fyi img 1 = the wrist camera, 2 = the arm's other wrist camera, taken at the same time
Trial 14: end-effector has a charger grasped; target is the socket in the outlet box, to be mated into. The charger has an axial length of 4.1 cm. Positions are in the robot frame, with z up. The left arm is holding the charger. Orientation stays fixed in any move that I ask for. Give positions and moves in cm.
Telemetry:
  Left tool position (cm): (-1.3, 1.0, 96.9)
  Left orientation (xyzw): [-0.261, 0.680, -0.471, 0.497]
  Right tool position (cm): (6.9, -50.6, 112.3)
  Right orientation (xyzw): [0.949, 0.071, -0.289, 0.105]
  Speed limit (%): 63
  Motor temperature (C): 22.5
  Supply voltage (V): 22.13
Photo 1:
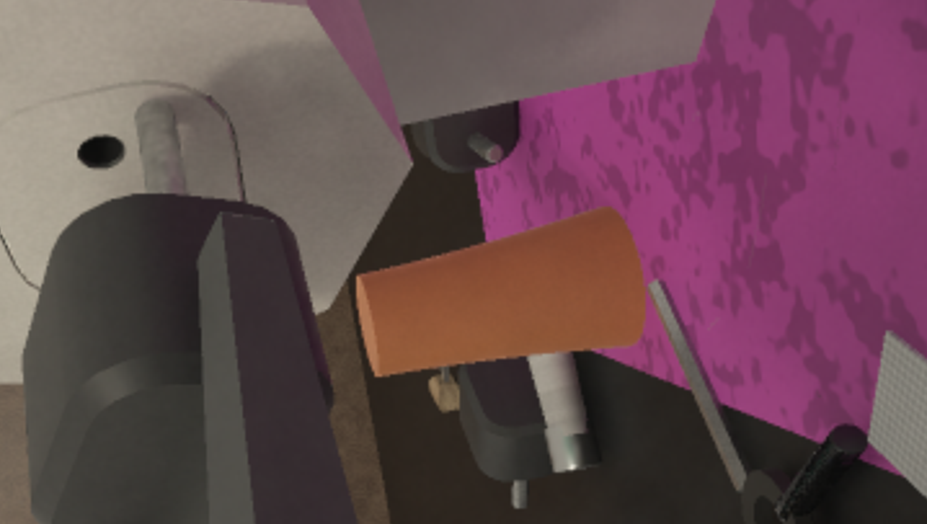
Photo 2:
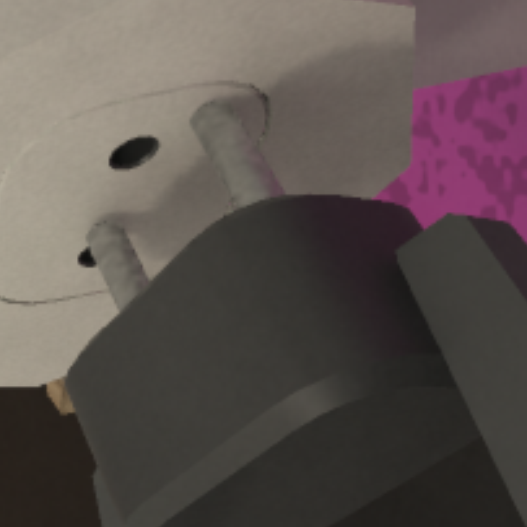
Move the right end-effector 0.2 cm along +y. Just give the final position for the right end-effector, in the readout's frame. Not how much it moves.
(6.9, -50.4, 112.3)
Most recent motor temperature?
22.5 C
